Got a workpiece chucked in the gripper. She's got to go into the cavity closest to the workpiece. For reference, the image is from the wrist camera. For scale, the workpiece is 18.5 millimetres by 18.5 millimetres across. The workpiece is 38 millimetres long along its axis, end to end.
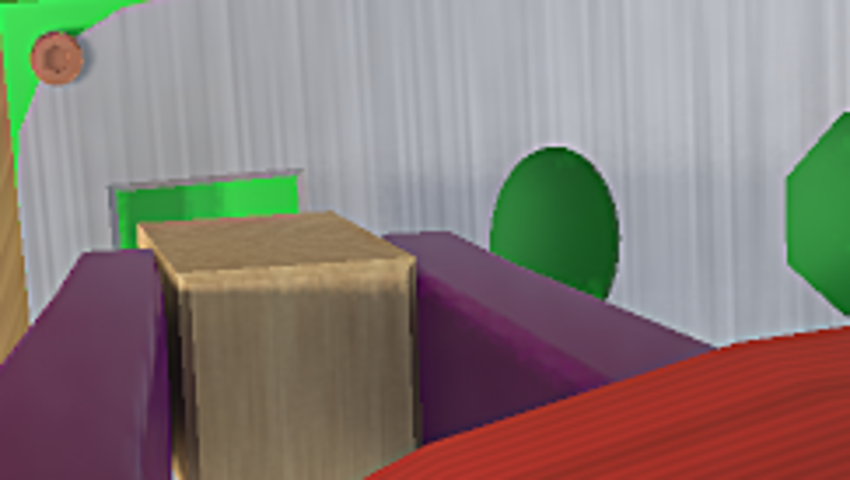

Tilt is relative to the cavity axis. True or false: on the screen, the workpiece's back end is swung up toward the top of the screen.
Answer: True
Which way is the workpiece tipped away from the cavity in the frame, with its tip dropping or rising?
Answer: dropping
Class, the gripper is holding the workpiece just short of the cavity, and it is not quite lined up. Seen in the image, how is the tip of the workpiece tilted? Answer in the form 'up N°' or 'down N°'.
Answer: down 2°
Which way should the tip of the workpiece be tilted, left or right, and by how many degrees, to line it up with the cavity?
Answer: Right, 2 degrees
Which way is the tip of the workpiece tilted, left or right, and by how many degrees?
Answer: Left, 2 degrees
